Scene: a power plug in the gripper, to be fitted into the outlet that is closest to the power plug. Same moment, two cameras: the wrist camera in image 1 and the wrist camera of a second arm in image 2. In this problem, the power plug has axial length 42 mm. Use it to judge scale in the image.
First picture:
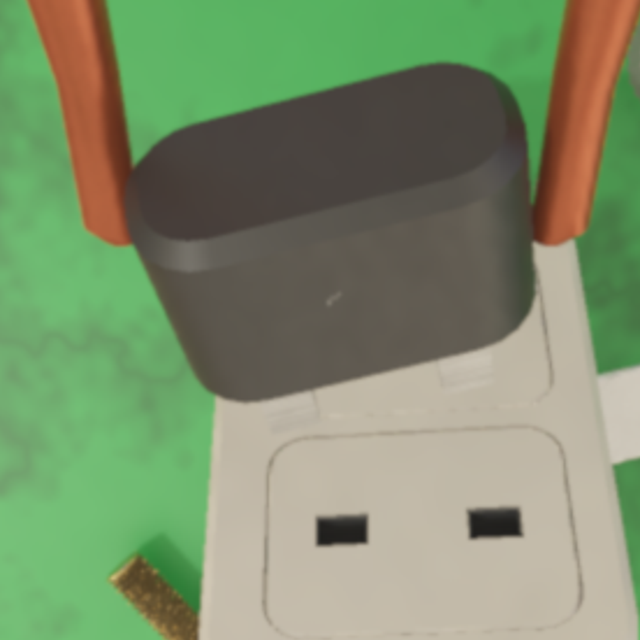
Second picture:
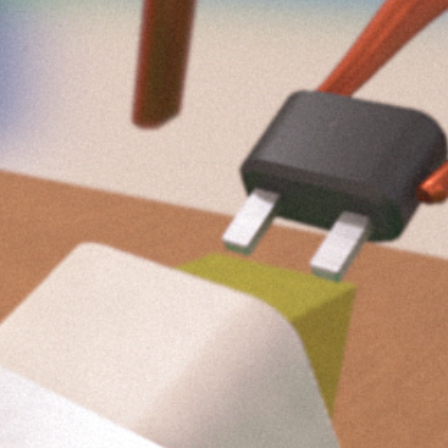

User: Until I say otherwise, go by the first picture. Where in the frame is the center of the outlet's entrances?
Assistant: [418, 526]

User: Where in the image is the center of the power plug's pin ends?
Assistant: [380, 399]

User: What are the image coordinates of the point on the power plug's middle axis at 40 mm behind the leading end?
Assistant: [321, 164]

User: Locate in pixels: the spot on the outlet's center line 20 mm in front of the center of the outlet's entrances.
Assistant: [414, 438]

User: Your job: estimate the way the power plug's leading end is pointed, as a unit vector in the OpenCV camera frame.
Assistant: [0.18, 0.48, 0.86]

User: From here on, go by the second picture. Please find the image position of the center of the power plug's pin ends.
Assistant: [278, 261]

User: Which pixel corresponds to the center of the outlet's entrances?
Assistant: [213, 354]

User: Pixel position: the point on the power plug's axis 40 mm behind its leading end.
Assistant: [364, 130]

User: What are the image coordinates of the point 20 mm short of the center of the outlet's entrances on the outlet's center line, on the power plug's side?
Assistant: [270, 289]

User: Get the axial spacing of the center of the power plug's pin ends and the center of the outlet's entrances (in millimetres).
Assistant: 27.9 mm

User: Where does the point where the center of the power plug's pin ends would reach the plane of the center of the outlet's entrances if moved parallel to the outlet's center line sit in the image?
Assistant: [199, 348]

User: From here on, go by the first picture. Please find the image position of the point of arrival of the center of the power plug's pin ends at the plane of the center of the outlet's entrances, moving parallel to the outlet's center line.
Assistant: [390, 526]

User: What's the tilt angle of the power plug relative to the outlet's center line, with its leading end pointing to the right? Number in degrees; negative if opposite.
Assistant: 6

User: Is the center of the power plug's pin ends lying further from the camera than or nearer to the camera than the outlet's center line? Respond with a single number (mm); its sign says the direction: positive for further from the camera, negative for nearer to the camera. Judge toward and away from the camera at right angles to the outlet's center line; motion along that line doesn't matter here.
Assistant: 0.3

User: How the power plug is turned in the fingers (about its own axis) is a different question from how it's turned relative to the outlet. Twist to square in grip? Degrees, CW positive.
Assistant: +9°

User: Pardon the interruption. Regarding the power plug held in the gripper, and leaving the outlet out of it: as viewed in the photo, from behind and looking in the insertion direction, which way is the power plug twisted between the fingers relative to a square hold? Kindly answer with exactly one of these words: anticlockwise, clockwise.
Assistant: anticlockwise

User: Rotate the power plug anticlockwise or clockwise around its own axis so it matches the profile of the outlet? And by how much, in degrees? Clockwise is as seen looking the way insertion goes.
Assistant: Clockwise, 8 degrees

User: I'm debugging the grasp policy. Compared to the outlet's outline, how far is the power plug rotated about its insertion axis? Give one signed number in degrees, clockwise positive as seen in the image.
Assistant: -8°

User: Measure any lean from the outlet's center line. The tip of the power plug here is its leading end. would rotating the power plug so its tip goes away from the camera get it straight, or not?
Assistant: no

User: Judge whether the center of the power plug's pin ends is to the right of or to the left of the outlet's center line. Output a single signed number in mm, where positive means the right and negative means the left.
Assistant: -4.0

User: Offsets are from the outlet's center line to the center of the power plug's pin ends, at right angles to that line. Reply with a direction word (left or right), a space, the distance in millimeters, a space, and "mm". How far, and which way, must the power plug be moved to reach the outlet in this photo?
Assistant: right 4.0 mm

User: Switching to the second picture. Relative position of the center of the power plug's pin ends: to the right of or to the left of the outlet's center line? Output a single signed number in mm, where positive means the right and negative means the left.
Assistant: -2.9

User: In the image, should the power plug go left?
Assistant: No

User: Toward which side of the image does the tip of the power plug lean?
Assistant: Right

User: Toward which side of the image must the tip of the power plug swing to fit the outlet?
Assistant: Left
